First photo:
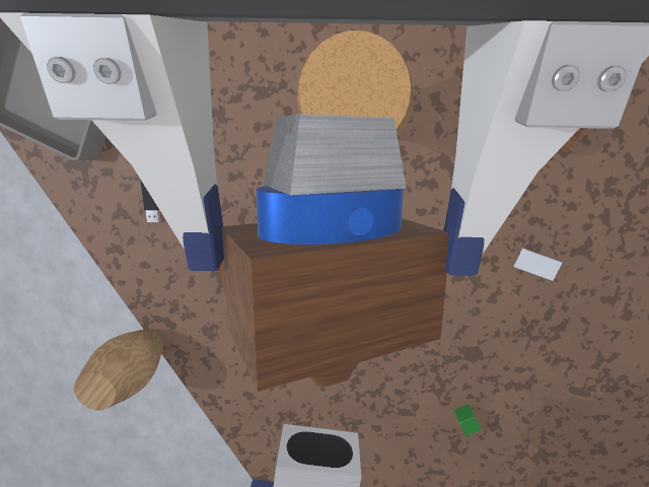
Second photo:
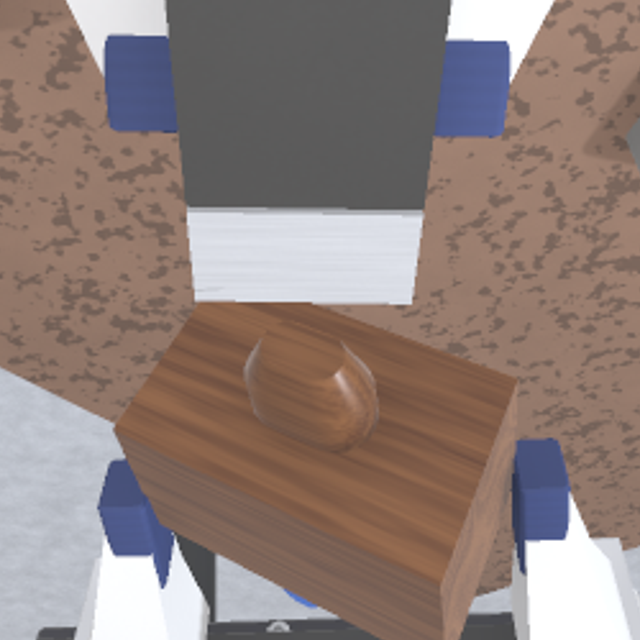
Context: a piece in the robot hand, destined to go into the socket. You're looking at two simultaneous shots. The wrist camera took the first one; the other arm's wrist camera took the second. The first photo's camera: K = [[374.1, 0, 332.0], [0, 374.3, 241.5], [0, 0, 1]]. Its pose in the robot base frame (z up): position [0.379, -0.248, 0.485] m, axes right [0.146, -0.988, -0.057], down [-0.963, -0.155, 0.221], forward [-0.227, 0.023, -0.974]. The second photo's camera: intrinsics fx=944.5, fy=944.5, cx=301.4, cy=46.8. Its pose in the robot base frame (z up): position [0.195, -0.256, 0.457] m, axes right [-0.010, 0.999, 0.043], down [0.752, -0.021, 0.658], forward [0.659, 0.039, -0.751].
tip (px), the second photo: [302, 349]
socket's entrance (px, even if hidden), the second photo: [304, 245]
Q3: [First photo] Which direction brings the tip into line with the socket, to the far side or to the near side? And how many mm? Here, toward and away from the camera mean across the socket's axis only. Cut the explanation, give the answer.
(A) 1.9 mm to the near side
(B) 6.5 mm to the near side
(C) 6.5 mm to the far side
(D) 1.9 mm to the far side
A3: A
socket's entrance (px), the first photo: [319, 448]
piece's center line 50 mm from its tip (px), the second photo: [338, 514]
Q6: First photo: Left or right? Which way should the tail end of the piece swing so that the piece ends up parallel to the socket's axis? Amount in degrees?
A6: right, 8 deg
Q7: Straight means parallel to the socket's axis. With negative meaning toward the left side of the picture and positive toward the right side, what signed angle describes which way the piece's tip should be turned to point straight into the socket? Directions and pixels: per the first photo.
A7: -8°
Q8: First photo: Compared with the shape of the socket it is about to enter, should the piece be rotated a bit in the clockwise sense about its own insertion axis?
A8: Yes
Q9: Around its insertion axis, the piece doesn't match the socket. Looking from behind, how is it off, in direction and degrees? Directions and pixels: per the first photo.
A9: Counter-clockwise by 27°
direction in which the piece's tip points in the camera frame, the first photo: [-0.01, 0.96, 0.27]
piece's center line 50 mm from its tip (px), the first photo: [333, 211]
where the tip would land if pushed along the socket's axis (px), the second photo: [303, 233]
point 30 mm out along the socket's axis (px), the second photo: [302, 381]
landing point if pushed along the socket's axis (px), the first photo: [320, 444]
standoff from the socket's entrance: 25.0 mm
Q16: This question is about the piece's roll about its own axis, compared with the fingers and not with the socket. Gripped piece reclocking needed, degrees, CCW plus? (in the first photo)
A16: -27°
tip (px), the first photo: [331, 376]
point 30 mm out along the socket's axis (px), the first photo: [333, 365]
